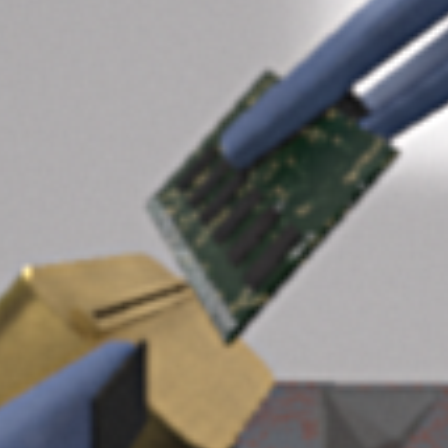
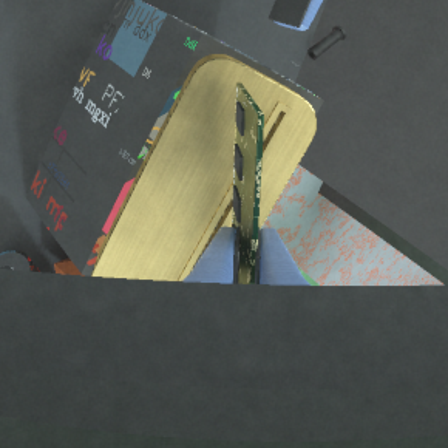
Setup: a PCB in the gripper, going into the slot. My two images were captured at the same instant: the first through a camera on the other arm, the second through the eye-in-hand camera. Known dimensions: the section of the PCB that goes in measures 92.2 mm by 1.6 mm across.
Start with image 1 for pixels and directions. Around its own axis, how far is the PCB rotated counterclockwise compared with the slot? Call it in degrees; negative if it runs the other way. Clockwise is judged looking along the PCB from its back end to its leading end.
27
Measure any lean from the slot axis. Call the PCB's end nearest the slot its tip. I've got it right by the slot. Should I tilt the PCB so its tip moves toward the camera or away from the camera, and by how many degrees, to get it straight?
Tip away from the camera, 2°
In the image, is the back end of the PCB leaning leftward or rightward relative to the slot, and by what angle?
Leftward, 2°
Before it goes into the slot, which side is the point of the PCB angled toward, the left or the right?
It's angled toward the right.
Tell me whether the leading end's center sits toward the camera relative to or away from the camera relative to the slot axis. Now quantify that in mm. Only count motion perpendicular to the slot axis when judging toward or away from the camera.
Toward, 7.7 mm
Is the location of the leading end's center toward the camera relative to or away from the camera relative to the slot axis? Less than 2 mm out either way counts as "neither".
Toward
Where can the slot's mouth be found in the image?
(149, 297)
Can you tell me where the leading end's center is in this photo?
(179, 264)
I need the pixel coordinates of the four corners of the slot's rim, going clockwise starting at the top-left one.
(92, 311), (184, 283), (189, 288), (100, 319)
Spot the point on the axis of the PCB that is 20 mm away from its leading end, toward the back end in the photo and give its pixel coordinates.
(240, 196)
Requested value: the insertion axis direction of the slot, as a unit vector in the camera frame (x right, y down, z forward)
[-0.69, 0.72, 0.02]
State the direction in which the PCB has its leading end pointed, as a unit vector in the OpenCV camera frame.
[-0.66, 0.75, -0.01]
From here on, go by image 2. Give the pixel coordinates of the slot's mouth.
(223, 218)
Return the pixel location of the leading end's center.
(234, 211)
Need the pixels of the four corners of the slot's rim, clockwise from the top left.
(278, 114), (283, 117), (173, 310), (169, 308)
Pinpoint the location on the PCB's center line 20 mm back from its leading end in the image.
(240, 236)
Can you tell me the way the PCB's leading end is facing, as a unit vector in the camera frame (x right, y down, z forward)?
[-0.13, -0.32, 0.94]
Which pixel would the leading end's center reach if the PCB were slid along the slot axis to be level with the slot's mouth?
(231, 200)
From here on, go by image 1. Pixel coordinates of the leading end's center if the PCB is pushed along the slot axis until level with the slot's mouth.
(143, 302)
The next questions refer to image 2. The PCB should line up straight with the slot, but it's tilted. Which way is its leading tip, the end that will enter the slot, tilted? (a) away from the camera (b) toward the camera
b
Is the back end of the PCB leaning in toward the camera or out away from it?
away
